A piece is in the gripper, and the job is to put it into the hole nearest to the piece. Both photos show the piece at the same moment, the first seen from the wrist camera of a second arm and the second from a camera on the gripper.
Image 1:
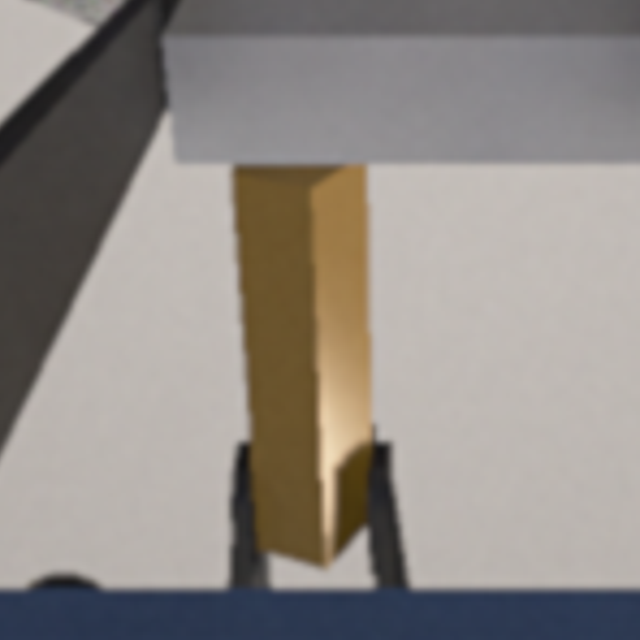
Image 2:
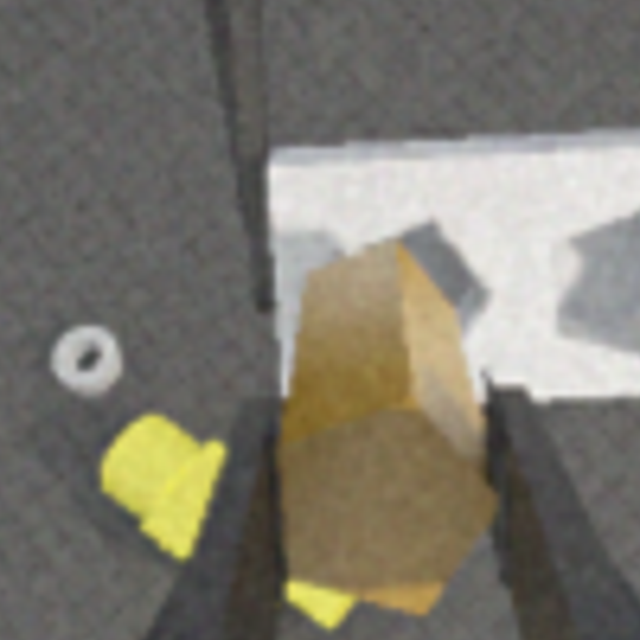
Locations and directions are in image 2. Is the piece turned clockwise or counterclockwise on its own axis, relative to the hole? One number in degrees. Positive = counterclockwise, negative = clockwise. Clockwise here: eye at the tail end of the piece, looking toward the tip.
0.0

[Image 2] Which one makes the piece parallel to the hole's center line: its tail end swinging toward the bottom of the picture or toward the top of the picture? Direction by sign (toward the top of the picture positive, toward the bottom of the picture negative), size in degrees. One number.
0.0

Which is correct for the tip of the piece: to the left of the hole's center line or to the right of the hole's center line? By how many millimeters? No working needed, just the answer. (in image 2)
left, 5.6 mm

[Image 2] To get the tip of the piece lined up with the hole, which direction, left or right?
right
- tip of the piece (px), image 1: (295, 150)
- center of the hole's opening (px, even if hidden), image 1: (327, 96)
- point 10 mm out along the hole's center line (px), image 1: (329, 149)
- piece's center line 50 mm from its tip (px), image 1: (306, 384)
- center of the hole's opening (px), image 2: (409, 298)
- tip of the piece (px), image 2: (374, 315)
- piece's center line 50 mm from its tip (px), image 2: (378, 412)
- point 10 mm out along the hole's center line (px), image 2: (411, 313)
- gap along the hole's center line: 10.1 mm
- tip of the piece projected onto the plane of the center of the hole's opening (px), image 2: (373, 300)
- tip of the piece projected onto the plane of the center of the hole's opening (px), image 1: (292, 97)

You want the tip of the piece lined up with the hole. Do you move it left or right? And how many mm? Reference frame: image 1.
right, 5.6 mm
